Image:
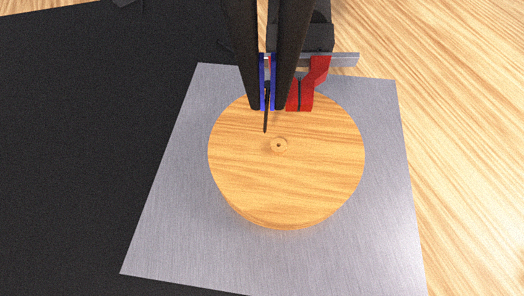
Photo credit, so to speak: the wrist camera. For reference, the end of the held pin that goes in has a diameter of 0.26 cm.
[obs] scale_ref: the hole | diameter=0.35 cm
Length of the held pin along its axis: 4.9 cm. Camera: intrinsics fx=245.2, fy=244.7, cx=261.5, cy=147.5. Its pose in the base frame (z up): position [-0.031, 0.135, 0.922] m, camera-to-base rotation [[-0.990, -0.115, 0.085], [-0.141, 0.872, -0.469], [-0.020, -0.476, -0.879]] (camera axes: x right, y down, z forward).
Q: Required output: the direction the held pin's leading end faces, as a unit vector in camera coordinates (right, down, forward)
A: [-0.03, 0.48, 0.88]
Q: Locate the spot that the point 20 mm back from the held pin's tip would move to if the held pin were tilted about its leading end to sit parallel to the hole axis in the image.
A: [264, 116]
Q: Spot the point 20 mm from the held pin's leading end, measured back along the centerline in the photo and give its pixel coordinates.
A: [265, 116]
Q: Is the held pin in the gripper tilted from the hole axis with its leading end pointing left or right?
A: Left
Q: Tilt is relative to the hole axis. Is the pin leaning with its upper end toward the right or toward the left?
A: Its upper end is leaning toward the right.
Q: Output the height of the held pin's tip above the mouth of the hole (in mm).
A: 22
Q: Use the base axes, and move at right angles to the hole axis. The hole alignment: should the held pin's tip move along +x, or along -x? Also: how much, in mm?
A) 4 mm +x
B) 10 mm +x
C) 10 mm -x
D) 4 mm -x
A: C
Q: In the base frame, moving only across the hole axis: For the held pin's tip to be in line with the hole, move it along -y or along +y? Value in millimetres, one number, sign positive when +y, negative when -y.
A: -4
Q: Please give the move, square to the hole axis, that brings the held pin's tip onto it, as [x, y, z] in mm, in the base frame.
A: [-10.3, -4.4, 0.0]
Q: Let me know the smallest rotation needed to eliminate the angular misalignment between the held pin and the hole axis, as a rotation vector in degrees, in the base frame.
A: [-1, 3, 0]
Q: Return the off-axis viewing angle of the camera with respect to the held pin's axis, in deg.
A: 32
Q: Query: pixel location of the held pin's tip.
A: [264, 133]
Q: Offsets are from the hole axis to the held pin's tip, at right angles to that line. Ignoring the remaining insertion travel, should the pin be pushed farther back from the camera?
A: Yes.
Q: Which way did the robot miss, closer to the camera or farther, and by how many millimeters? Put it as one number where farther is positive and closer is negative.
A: -3 mm
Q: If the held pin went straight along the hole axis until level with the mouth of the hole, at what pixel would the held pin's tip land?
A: [264, 148]
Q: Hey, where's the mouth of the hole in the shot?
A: [278, 144]
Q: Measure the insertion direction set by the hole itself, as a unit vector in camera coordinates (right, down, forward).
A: [0.02, 0.48, 0.88]
